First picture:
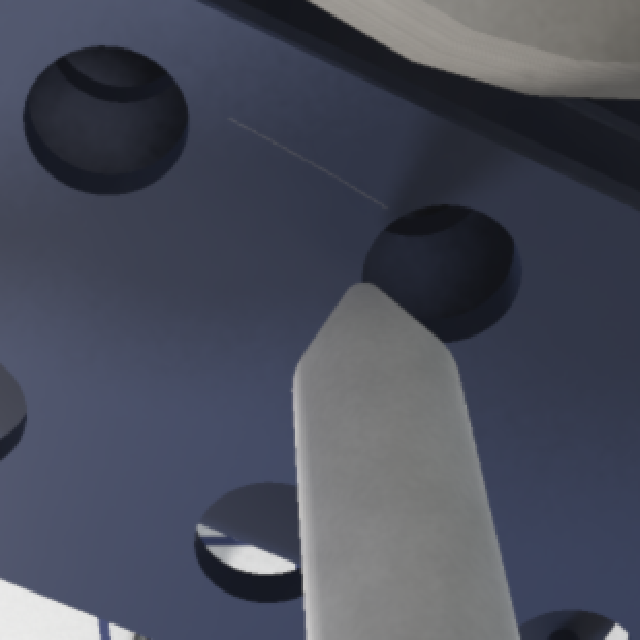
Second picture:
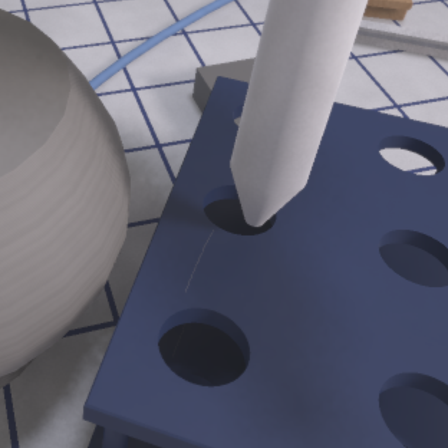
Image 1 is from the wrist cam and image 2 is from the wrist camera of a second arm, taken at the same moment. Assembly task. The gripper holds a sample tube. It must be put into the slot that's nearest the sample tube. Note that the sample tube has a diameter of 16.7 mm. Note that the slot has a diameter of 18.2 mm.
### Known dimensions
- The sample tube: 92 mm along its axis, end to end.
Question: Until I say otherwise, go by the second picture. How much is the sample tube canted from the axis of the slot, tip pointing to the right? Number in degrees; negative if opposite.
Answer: -1

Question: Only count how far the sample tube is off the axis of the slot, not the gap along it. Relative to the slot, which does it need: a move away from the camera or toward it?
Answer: away

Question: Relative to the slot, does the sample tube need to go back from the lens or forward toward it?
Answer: Back from the lens, 9 mm.

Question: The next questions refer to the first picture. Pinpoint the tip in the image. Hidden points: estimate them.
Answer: [363, 298]

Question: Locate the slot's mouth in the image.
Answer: [442, 275]

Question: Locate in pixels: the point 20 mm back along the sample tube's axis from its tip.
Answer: [381, 421]

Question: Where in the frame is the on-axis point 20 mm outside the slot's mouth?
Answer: [470, 388]

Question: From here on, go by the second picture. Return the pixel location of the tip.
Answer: [254, 220]

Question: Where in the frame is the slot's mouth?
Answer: [239, 209]

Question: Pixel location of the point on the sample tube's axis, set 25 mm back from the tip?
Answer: [279, 132]

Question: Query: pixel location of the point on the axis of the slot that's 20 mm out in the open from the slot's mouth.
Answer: [255, 144]

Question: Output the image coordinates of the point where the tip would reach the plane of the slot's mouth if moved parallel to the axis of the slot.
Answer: [249, 236]

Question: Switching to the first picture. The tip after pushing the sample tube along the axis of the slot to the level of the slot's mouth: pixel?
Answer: [359, 271]

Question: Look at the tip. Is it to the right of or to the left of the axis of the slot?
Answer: left

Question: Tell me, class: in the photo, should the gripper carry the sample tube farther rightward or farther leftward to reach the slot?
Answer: It should carry it farther rightward.
